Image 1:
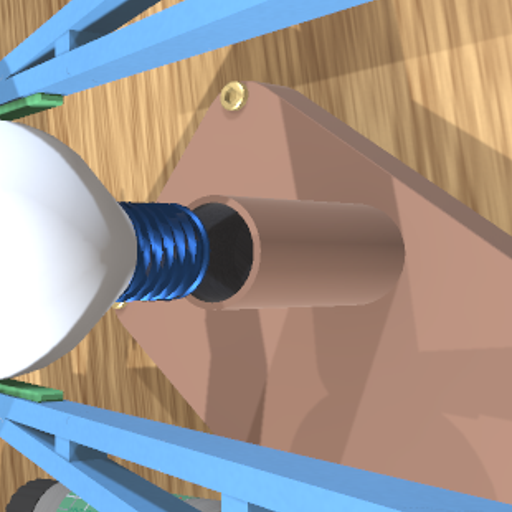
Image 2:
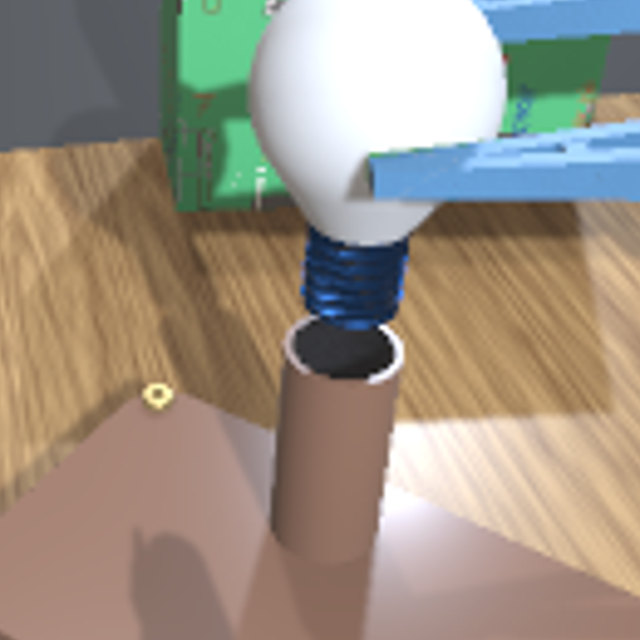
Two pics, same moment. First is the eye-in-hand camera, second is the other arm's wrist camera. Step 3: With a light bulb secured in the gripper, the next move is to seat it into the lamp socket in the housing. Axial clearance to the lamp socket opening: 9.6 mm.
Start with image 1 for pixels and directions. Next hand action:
It's lined up and straight, so slide it straight in.
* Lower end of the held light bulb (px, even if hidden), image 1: (173, 252)
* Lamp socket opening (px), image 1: (211, 252)
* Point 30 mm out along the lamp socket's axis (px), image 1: (81, 250)
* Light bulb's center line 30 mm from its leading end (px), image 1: (35, 250)
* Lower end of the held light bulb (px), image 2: (350, 302)
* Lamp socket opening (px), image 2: (343, 347)
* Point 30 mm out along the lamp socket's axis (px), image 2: (360, 197)
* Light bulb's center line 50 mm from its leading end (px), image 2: (382, 26)
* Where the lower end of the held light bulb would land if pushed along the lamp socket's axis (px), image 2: (344, 347)
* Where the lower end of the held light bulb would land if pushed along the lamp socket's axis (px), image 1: (212, 252)
